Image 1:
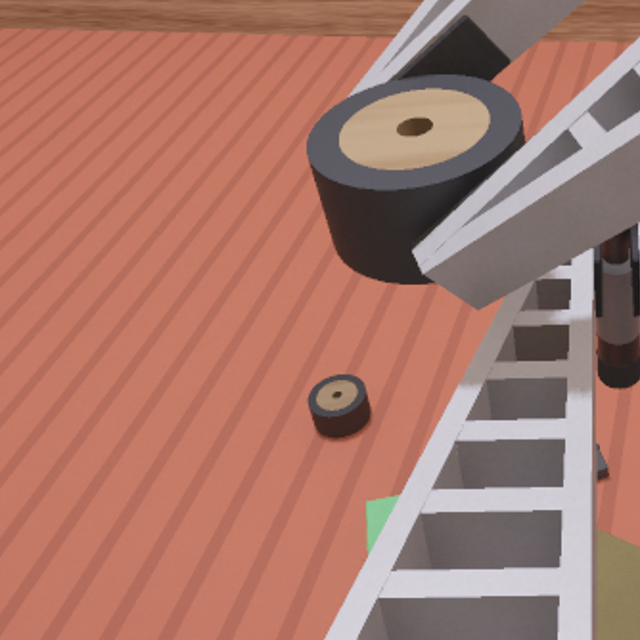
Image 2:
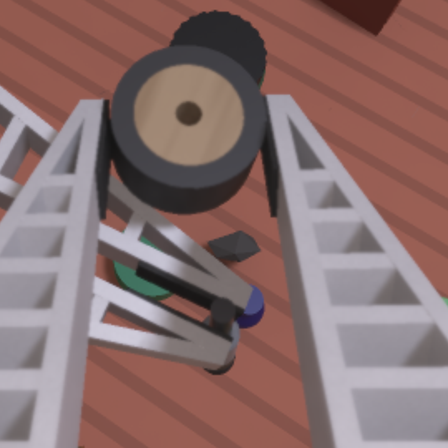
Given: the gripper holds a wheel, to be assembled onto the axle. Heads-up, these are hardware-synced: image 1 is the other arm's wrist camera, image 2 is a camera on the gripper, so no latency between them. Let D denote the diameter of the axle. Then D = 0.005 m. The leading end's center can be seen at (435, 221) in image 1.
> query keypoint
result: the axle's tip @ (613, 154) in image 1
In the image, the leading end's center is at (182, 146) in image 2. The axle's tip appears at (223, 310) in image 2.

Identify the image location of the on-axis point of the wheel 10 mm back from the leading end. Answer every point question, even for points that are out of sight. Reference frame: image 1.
(423, 167)
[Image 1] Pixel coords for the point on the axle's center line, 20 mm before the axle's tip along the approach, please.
(610, 54)
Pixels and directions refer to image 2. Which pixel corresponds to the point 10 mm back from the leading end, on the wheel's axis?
(185, 127)
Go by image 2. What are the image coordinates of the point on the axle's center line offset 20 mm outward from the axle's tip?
(226, 286)
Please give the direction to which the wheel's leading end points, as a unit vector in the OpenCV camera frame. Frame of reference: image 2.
[-0.03, 0.46, 0.89]
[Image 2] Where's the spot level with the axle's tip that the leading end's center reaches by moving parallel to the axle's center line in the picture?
(182, 154)
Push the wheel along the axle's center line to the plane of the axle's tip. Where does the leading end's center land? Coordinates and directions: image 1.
(439, 242)
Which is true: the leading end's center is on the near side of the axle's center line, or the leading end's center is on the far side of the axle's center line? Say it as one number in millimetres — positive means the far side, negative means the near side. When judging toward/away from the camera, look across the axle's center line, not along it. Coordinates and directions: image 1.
-17
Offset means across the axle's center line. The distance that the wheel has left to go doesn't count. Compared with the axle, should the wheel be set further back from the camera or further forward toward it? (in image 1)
Further back
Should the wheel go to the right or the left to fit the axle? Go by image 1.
It should go to the right.
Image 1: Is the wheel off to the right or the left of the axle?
It's off to the left.
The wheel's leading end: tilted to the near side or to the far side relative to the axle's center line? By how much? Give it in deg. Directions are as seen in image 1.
near side, 5°
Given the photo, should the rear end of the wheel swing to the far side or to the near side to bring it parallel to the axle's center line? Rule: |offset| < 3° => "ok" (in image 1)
near side
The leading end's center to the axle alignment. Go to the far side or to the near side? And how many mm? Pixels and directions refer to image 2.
near side, 33 mm
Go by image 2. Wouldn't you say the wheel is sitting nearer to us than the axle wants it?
No
